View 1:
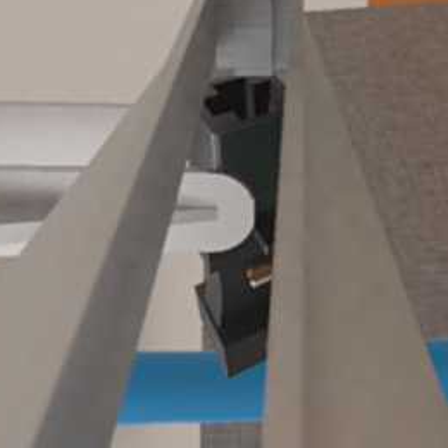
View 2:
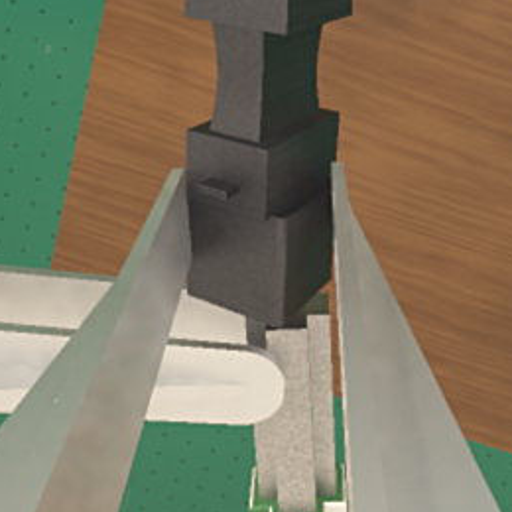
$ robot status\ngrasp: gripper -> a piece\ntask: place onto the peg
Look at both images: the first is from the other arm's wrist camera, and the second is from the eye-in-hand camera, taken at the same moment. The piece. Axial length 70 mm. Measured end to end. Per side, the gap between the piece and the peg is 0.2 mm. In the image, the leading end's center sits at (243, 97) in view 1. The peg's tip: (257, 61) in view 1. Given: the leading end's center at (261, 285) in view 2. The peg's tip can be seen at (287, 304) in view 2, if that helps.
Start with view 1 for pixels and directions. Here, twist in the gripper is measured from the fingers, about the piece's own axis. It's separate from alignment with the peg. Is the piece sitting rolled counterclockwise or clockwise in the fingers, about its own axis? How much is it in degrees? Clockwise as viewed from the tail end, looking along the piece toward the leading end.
clockwise, 29°

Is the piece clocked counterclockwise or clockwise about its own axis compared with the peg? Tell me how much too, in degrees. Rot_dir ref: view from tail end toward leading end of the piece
clockwise, 29°

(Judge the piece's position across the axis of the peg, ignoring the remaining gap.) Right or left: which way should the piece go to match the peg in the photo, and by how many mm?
Right, 4 mm

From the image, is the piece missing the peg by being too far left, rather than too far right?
Yes

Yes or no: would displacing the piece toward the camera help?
No

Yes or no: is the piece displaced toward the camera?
Yes

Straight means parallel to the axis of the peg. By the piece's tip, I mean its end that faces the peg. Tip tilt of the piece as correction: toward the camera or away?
As correction, the tip should be tilted 5° away from the camera.

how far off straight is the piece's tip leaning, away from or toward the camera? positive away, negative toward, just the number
-5°

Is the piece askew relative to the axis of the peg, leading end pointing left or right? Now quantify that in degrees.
left, 2°

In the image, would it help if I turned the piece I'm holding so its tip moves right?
Yes
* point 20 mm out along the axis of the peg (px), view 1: (258, 136)
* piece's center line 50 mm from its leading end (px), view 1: (252, 267)
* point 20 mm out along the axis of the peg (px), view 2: (283, 224)
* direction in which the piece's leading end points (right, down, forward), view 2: [-0.07, 0.95, 0.31]
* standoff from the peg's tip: 7 mm
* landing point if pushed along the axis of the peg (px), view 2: (263, 313)
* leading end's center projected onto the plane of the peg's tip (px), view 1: (242, 69)
